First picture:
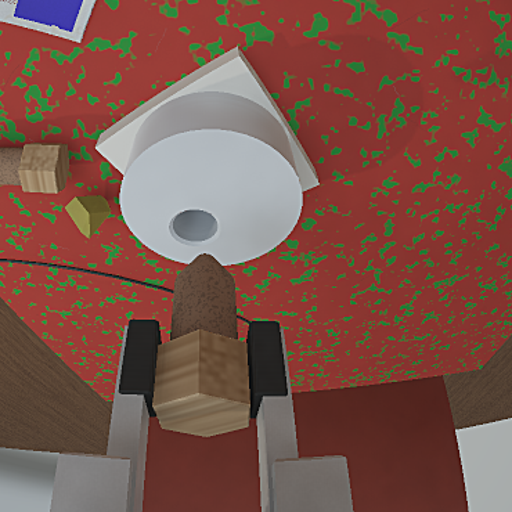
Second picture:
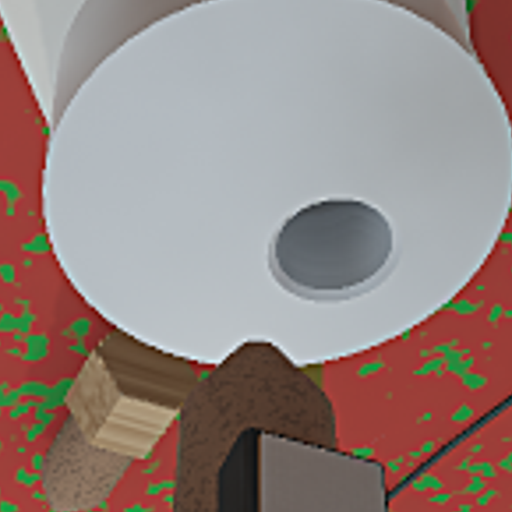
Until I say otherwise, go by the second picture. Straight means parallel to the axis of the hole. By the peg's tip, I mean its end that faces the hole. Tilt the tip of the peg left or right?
Left

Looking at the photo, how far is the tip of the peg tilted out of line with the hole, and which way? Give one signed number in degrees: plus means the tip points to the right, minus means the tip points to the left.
5°

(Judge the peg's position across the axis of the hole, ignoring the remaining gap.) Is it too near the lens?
Yes

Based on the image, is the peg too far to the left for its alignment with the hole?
Yes

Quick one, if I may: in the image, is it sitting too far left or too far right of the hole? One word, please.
left
